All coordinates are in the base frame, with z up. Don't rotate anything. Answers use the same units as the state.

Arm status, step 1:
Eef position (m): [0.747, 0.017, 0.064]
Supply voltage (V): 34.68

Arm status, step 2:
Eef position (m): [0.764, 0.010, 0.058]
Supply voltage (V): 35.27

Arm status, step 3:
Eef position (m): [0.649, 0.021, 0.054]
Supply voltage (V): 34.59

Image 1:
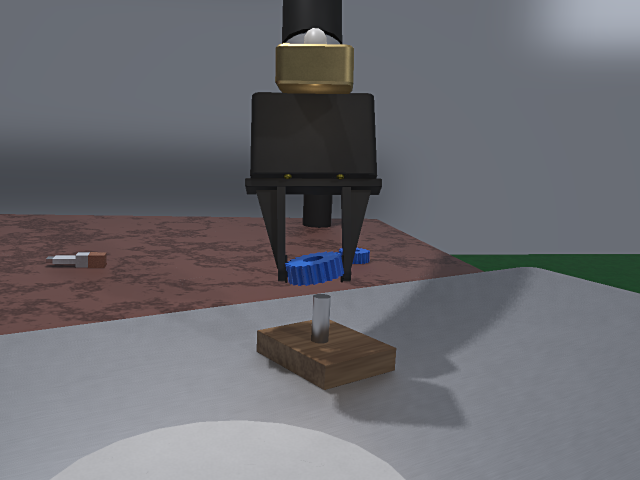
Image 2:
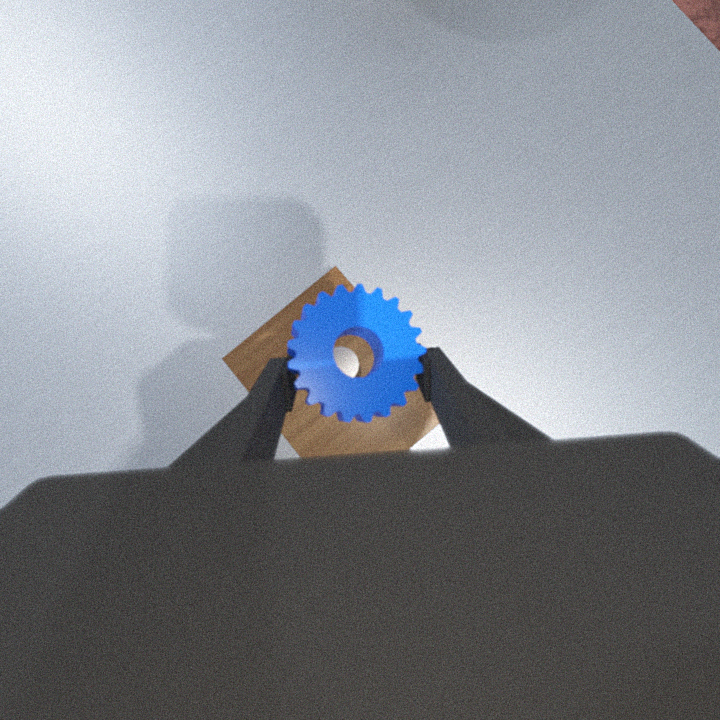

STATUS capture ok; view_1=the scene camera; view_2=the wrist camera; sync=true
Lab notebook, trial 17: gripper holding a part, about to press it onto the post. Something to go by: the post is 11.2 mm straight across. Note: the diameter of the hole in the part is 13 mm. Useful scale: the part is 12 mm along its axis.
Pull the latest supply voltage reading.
34.59 V
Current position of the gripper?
[0.649, 0.021, 0.054]
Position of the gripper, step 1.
[0.747, 0.017, 0.064]
